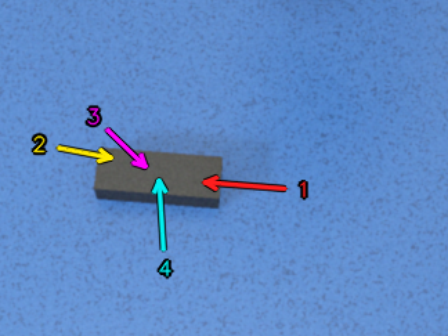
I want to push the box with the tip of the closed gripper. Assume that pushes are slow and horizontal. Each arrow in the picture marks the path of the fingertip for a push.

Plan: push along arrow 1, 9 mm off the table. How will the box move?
It slides along with almost no turn.
